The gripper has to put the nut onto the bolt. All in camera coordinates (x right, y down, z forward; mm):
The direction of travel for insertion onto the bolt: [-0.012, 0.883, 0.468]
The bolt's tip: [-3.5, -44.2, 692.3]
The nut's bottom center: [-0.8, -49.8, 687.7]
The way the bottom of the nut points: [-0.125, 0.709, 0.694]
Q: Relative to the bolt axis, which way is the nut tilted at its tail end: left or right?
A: Right

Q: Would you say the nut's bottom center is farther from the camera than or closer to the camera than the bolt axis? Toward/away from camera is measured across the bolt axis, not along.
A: Closer

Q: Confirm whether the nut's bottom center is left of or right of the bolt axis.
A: Right

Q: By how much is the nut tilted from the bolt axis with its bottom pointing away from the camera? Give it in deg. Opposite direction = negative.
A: 16
